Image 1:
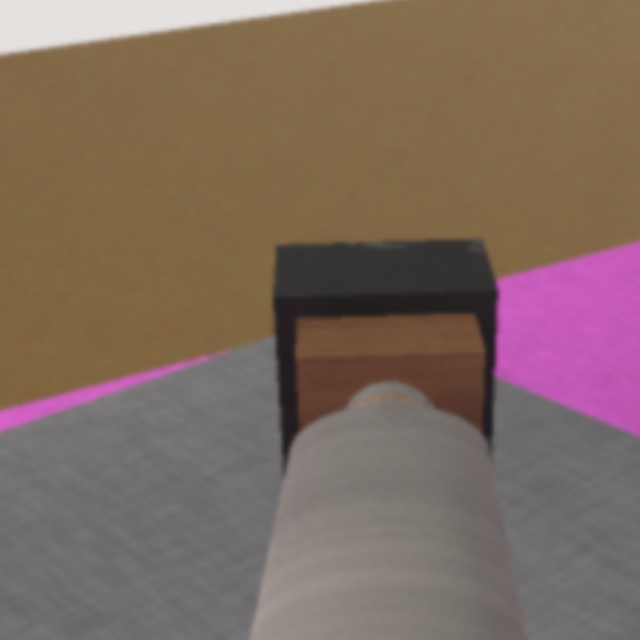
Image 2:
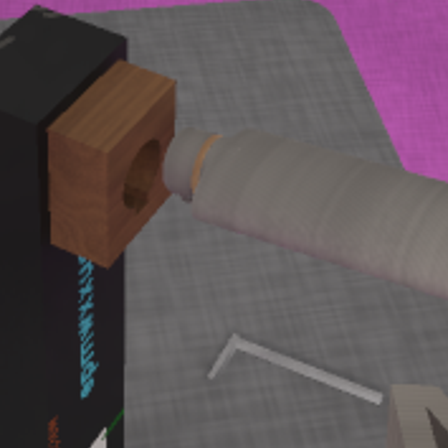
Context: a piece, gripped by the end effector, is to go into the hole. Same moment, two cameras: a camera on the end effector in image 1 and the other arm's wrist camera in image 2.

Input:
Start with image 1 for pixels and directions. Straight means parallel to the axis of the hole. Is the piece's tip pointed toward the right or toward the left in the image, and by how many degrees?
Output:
Toward the right, 2°

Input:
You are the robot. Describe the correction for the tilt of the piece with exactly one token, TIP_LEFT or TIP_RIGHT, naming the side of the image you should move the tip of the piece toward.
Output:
TIP_LEFT

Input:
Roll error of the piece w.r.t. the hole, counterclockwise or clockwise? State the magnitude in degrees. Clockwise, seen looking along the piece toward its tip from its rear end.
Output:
0°

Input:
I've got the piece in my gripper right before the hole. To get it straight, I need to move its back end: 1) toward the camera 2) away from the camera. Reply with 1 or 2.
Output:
2

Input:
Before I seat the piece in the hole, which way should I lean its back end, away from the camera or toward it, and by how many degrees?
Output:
Away from the camera, by 9 degrees.

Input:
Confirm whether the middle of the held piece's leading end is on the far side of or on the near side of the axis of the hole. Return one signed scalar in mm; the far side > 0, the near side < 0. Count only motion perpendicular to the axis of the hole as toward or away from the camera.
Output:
-7.2
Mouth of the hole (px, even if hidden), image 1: [391, 453]
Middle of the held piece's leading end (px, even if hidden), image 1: [389, 428]
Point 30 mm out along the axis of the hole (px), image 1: [404, 584]
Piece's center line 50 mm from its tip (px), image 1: [388, 614]
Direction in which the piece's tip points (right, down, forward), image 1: [0.03, -0.44, 0.90]
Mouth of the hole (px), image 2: [142, 174]
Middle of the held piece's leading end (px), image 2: [180, 159]
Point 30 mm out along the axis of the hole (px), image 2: [296, 236]
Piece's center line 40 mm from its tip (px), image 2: [396, 223]
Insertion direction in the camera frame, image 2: [-0.89, -0.30, 0.36]
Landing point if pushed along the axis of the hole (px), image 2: [141, 144]
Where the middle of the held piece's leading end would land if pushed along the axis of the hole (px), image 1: [386, 400]
